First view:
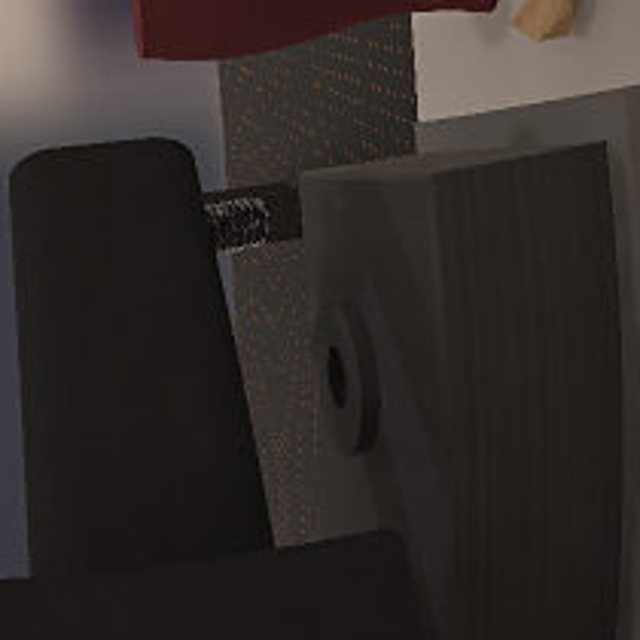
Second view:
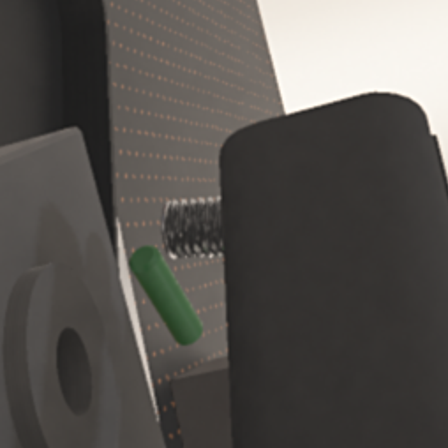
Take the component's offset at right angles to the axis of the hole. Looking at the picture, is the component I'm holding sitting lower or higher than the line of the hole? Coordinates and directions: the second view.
higher

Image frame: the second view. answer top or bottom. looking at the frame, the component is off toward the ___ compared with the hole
top

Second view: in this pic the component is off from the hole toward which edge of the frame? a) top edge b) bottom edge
a

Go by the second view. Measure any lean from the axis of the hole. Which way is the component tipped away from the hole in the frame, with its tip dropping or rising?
rising

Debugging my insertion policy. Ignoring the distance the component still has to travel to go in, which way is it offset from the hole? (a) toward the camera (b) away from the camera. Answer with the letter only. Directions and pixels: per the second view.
b

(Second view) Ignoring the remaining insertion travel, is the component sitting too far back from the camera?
Yes.

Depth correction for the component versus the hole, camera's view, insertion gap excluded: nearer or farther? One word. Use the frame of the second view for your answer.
nearer
